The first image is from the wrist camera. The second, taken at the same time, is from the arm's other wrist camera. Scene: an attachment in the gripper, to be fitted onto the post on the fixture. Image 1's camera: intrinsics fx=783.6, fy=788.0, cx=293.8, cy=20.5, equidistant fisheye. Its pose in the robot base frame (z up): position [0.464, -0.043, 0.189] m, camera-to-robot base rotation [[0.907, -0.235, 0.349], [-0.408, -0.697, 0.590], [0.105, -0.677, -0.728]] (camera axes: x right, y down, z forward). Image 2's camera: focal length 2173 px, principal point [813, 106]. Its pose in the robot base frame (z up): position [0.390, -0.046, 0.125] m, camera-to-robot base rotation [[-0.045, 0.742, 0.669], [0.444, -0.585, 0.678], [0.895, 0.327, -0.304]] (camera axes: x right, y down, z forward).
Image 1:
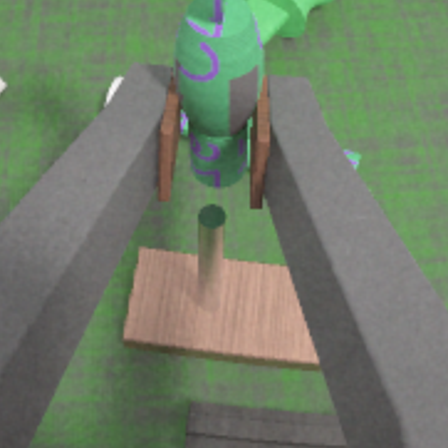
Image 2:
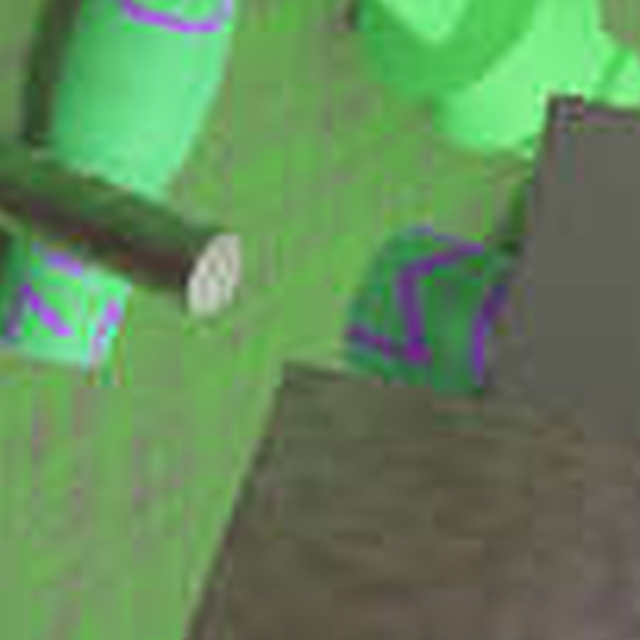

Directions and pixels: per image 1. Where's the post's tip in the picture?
[212, 216]
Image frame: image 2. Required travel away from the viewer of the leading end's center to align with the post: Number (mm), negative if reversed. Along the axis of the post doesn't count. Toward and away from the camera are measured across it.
-6
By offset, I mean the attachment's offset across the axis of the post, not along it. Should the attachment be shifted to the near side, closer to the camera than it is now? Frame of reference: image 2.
Yes
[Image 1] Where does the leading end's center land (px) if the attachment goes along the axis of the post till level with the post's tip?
[217, 188]
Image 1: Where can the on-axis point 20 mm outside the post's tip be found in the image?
[214, 162]
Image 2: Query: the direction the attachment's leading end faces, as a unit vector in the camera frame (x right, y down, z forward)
[-0.92, -0.29, 0.28]
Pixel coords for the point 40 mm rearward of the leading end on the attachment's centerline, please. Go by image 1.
[218, 15]
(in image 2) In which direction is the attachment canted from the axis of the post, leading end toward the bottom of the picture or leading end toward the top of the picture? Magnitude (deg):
Down, 3°
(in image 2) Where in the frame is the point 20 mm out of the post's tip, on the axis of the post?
[481, 389]
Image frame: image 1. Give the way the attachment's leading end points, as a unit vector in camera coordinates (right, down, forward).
[-0.07, 0.71, 0.70]
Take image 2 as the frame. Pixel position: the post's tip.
[216, 274]
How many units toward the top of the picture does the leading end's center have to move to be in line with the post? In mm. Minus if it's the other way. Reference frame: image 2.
-3
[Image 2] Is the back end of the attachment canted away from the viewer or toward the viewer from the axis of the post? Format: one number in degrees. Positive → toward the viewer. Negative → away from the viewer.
-1
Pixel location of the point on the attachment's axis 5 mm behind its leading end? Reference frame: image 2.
[455, 326]
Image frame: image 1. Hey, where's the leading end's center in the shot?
[218, 165]
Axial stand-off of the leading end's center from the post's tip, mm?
9 mm
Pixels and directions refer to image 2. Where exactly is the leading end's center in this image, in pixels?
[388, 302]
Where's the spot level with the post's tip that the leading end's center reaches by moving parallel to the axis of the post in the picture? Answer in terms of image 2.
[276, 253]
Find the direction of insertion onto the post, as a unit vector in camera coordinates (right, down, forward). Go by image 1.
[-0.10, 0.68, 0.73]
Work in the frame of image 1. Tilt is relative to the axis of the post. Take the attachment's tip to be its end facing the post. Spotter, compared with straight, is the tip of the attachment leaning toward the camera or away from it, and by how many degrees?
Toward the camera, 2°
